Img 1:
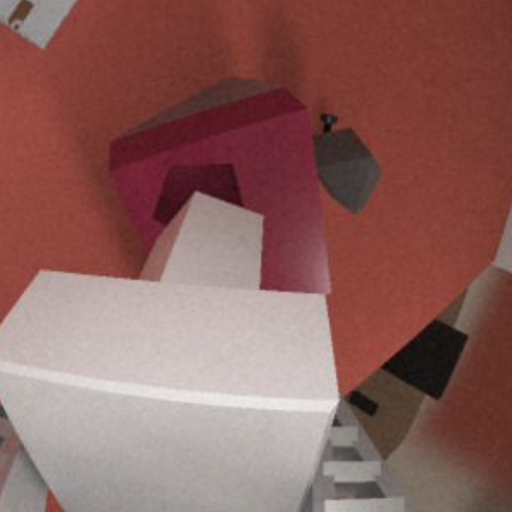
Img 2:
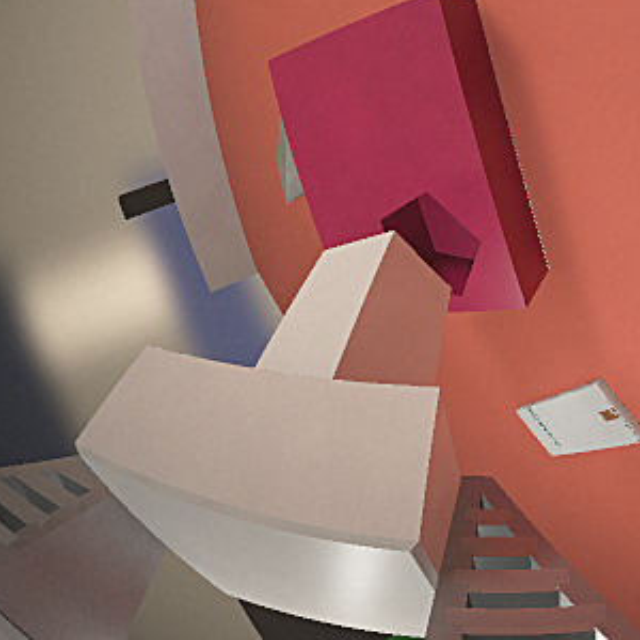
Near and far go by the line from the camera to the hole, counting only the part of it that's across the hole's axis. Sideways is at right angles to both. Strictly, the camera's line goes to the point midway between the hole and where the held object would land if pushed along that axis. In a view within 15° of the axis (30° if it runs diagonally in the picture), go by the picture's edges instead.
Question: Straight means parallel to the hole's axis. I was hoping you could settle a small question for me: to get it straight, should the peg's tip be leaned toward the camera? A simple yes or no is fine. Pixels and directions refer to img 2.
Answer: Yes

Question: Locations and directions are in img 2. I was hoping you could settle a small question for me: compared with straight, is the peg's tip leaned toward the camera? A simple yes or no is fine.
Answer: No

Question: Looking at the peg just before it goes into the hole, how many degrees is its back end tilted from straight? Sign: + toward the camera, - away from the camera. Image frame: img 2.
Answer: +9.6°

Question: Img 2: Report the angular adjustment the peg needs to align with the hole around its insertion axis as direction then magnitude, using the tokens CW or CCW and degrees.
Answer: CCW 15.6

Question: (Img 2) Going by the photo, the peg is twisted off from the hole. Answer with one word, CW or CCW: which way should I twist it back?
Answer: CCW

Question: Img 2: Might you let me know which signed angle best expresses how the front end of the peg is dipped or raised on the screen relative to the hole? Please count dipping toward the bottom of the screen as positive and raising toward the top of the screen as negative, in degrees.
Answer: -17.2°
